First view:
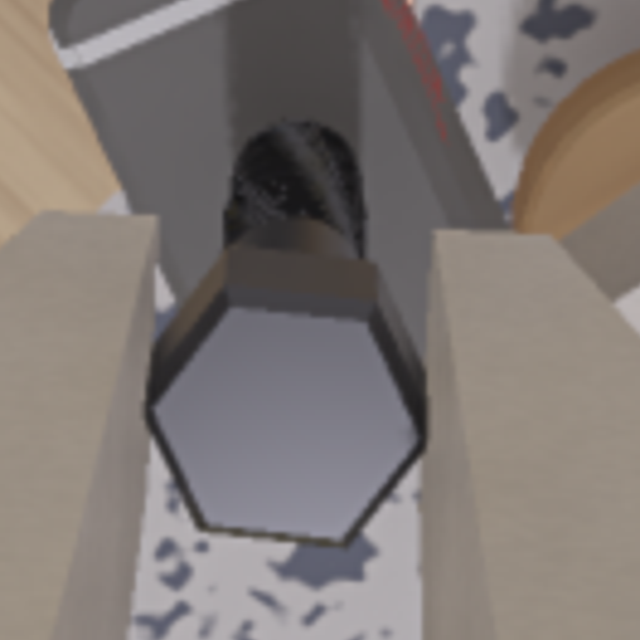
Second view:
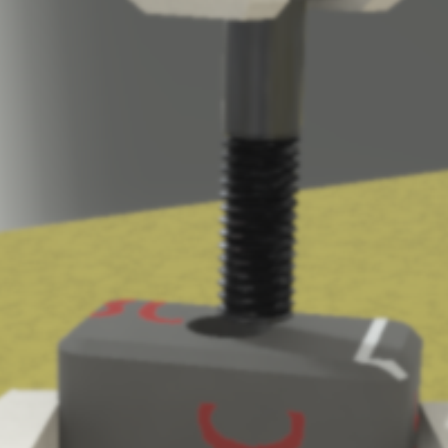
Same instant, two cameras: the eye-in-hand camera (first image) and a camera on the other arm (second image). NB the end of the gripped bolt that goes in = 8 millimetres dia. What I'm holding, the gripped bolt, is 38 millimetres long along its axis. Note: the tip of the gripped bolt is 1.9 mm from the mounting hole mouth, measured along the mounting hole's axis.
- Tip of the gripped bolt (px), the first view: x=297, y=181
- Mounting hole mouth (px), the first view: x=295, y=227
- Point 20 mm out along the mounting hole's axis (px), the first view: x=290, y=346
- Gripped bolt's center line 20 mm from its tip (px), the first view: x=292, y=295
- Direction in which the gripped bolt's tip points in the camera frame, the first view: [0.04, -0.25, 0.97]
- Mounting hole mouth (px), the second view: x=228, y=326
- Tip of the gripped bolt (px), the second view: x=255, y=314
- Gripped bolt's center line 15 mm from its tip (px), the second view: x=260, y=167
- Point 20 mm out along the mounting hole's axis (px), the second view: x=233, y=131
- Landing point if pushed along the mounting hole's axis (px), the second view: x=255, y=332
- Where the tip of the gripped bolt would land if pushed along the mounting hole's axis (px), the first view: x=297, y=171

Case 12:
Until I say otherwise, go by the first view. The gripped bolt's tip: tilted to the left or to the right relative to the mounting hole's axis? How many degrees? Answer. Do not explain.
0°

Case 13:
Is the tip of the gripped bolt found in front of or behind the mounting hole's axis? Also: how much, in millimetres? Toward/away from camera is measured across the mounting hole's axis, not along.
3 mm in front
